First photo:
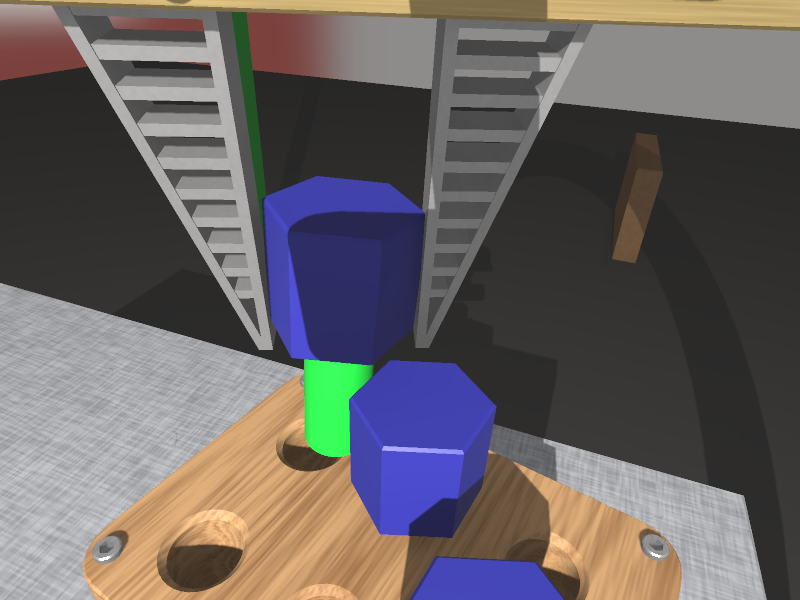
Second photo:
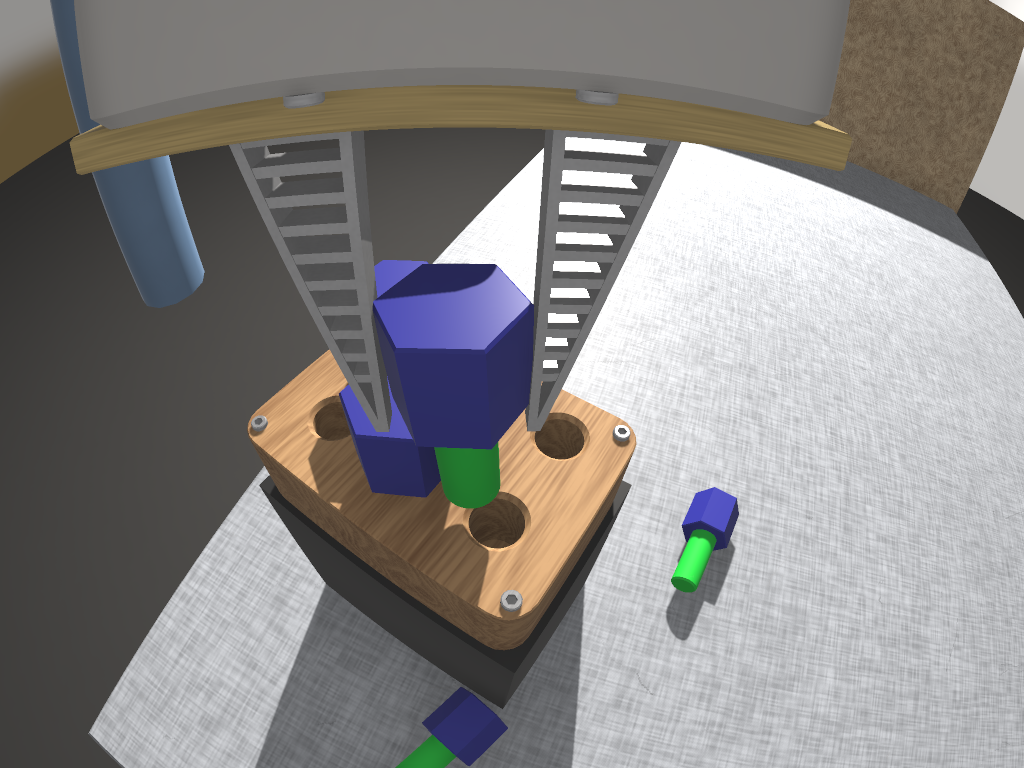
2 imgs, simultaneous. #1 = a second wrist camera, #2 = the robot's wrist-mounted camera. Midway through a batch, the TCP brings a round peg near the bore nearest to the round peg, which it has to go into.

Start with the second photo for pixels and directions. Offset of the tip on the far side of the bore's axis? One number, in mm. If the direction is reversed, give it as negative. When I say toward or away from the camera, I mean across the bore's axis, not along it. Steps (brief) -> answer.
The second photo: tip at x=471, y=485, bore at x=497, y=520
The first photo: tip at x=336, y=434, bore at x=312, y=442
Let g be the gap along the axis, d the offset away from the second photo's camera, and s the offset to the right in the second photo
s ≈ -6.1 mm
In the second photo it looks 7.8 mm out along the axis: 0.46 g + 0.89 d + 0.05 s = 7.8
In the first photo it looks 1.0 mm out along the axis: 0.68 g - 0.72 d + 0.12 s = 1.0
Solving: g = 7.9 mm, d = 5.0 mm
Answer: 5.0
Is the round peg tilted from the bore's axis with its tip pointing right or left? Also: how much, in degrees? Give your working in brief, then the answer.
Tip at x=471, y=485
50 mm back along its center line: x=451, y=317
If it were straight, that would be at x=468, y=321
The difference has a component of 18.0 px left
At about 6.2 px/mm, that's 18.0 / 6.2 = 2.9 mm
Its back end leans asin(2.9 / 50) = 3° that way, so its tip points right
Answer: 3° right
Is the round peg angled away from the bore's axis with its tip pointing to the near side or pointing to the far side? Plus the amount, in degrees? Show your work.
If it were straight, the round peg would be seen about 31° from end-on
It's seen about 33° from end-on
Its back end leans 33 - 31 = 2° to the far side, so its tip points to the near side
Answer: 2° to the near side
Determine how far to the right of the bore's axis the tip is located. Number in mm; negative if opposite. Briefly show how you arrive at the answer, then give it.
Tip at x=471, y=485, bore at x=497, y=520
Gap along the axis ≈ 7.9 mm
Pushed straight in, it lands at x=472, y=502
Its miss has a component of 25.2 px left
Scale that way ≈ 4.1 px/mm
Offset = 25.2 / 4.1 = 6.1 mm
Answer: -6.1
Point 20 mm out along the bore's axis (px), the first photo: x=307, y=375
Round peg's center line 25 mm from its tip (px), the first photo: x=340, y=343
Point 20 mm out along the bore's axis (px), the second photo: x=499, y=476
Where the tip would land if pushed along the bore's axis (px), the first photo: x=337, y=459
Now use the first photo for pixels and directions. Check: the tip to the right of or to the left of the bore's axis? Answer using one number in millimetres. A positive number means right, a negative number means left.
5.4
